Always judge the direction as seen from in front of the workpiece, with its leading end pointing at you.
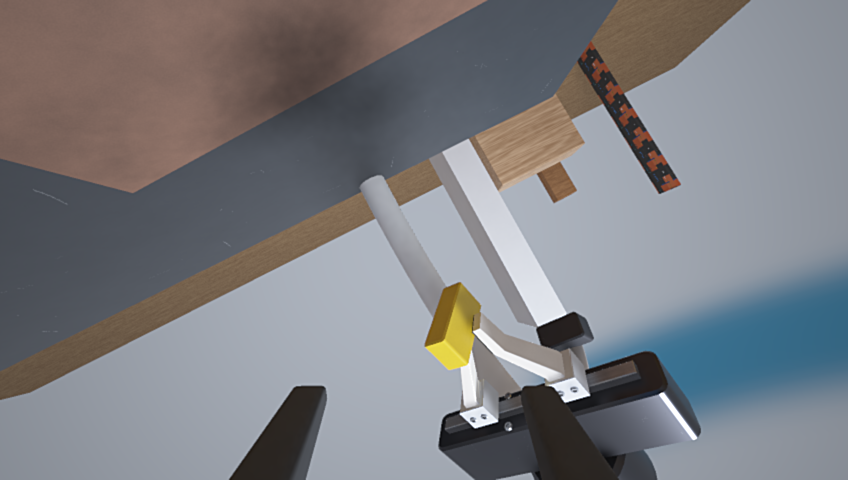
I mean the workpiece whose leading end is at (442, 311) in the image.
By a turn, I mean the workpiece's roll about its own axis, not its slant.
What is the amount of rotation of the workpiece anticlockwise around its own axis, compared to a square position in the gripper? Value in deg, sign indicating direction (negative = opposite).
-7.5
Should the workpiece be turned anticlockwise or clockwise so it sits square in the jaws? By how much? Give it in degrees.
Anticlockwise, 7.5 degrees
